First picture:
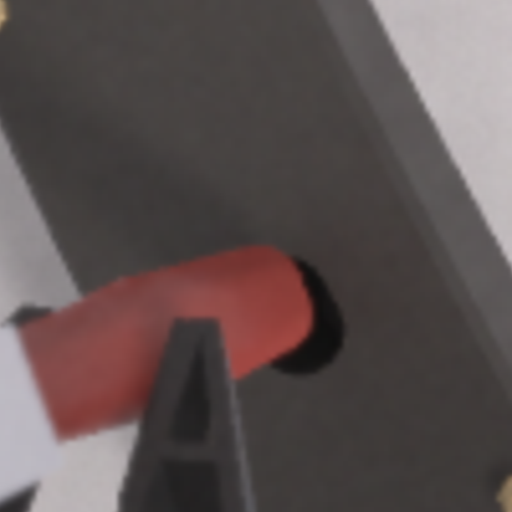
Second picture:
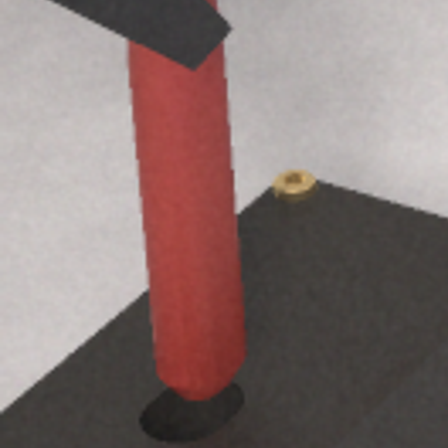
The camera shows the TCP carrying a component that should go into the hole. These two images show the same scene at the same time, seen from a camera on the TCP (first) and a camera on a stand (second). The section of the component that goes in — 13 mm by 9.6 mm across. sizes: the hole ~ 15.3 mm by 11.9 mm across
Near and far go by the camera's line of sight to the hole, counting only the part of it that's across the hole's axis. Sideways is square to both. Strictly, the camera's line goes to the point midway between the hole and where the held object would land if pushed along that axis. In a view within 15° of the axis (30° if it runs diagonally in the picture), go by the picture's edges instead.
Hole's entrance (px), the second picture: (192, 409)
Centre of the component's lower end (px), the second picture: (203, 383)
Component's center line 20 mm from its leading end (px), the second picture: (193, 265)
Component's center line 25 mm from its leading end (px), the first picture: (221, 317)
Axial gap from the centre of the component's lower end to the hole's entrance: 2 mm
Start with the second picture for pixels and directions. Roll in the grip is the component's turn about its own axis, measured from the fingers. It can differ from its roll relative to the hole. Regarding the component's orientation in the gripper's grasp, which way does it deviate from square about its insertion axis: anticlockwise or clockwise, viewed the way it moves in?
Anticlockwise
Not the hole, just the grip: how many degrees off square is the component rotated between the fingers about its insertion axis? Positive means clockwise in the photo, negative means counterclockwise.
-21°
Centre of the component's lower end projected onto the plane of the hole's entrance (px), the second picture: (205, 397)
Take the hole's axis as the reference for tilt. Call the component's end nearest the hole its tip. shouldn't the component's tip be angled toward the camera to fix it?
yes
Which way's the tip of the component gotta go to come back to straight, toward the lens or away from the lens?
Toward
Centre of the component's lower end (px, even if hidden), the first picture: (273, 296)
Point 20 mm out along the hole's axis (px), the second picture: (176, 288)
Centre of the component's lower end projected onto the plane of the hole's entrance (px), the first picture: (278, 294)
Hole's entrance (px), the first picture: (290, 315)
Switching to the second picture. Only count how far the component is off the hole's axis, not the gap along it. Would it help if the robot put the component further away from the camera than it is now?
No
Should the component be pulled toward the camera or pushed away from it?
pulled
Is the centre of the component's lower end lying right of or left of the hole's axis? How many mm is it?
Right, 2 mm
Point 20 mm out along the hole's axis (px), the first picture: (244, 337)
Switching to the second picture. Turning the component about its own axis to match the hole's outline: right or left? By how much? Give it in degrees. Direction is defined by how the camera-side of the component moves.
Right, 7 degrees
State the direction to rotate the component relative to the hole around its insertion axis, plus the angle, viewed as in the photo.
counterclockwise, 7°
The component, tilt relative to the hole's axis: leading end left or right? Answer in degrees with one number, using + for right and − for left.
-2
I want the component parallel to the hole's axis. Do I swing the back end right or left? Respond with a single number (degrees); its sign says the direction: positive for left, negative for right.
2
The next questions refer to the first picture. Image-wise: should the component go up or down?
Down
